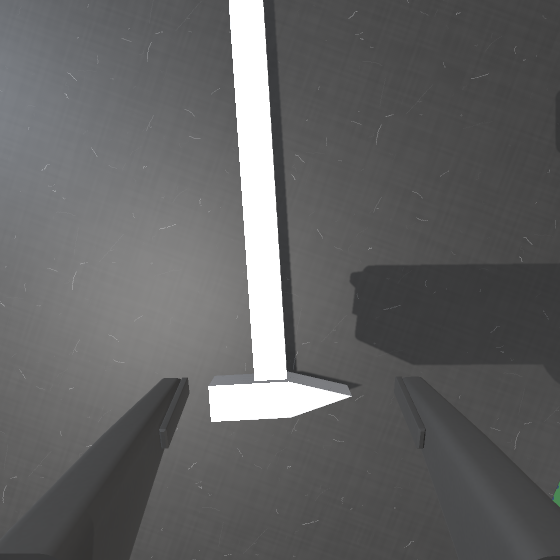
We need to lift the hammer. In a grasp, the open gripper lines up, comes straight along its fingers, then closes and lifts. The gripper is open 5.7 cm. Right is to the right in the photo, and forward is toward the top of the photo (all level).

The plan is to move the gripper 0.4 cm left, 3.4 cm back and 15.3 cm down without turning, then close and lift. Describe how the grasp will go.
It's held firmly, and lifts cleanly.
